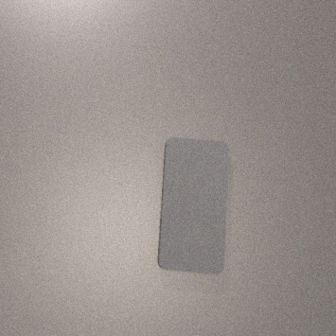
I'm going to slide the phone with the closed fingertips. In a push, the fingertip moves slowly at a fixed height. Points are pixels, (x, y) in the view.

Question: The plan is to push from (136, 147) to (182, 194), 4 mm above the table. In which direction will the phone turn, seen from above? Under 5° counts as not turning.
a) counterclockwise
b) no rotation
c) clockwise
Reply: c
